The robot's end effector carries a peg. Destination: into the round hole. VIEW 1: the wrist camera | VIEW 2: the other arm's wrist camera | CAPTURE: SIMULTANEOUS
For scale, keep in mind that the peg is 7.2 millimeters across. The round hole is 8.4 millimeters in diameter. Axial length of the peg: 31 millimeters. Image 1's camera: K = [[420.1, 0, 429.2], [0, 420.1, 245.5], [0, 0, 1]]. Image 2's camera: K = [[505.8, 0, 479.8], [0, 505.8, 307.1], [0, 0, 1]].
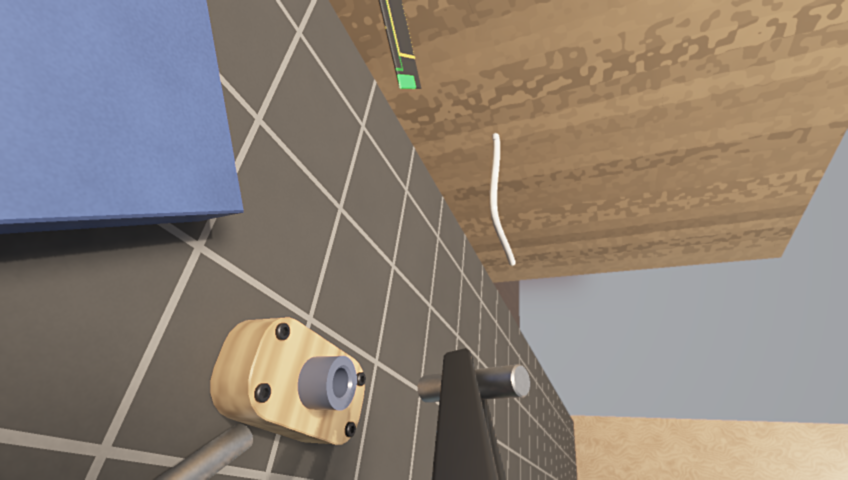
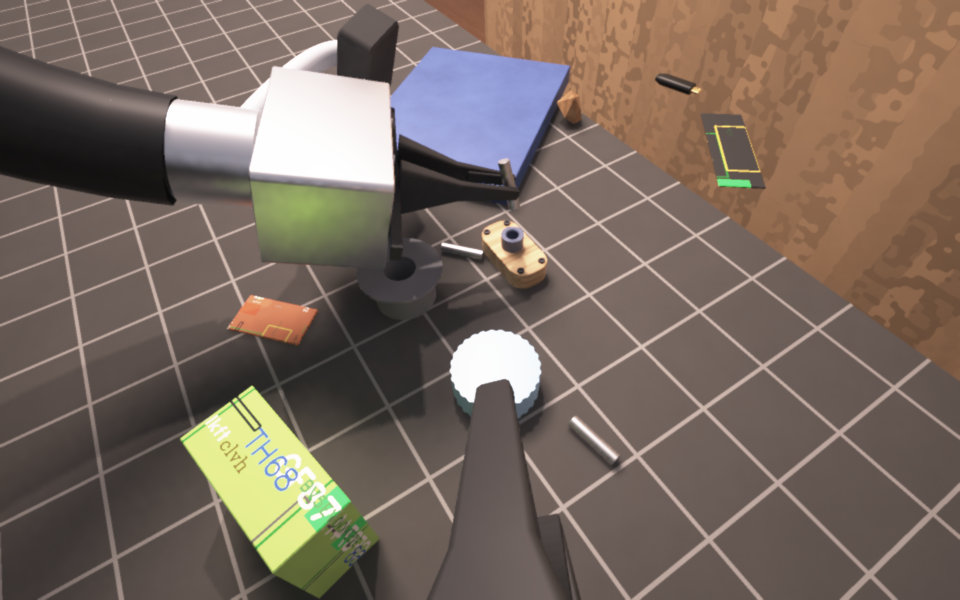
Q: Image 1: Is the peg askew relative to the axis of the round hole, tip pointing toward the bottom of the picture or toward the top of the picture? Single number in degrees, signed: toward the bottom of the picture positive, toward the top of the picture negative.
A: +3.9
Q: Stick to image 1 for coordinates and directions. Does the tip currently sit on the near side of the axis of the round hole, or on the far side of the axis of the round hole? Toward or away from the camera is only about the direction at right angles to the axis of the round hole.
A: far side
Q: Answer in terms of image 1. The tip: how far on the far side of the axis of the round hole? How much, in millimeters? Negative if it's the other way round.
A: +2.6
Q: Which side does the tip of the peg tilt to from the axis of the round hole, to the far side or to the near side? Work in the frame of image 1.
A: far side
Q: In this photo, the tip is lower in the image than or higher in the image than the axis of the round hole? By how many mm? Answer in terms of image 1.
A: lower, 1.5 mm
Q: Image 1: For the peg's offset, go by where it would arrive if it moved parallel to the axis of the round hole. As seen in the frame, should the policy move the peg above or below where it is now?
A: Above
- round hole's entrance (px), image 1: [342, 382]
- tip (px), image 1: [425, 388]
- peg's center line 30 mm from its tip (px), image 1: [519, 380]
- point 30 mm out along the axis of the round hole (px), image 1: [438, 383]
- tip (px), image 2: [514, 207]
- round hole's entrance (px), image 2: [512, 234]
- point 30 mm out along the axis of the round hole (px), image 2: [513, 199]
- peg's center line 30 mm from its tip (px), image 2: [503, 161]
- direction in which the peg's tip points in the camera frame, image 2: [0.25, 0.80, 0.55]
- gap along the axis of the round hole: 25.4 mm
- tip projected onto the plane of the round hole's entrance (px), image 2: [514, 237]
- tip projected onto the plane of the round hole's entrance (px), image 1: [347, 387]
